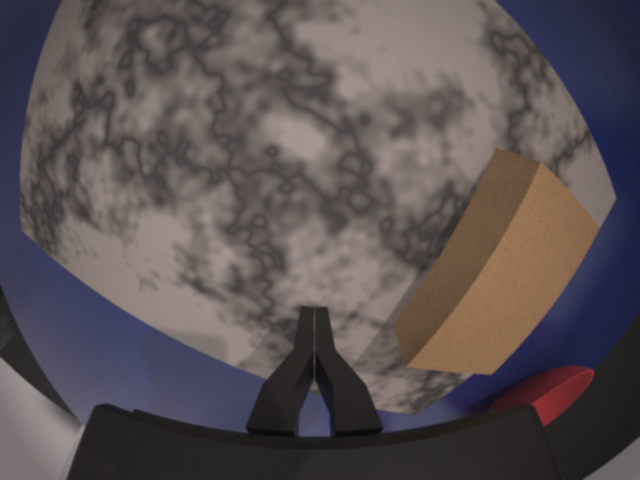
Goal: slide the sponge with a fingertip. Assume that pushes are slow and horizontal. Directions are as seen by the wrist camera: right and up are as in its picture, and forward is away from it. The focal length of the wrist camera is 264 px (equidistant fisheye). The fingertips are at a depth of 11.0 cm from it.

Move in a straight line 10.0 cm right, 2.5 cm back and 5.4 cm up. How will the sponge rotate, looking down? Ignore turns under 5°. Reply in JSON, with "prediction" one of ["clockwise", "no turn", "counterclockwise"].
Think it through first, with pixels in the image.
The push goes from (314, 323) to (544, 197).
In the image, it goes mostly right.
The center of mass is at (503, 281). Projected to the push's height, it's at (506, 284).
The push's line passes above the center of mass.
Pushing right, above the center of mass, turns it clockwise.
Answer: {"prediction": "clockwise"}
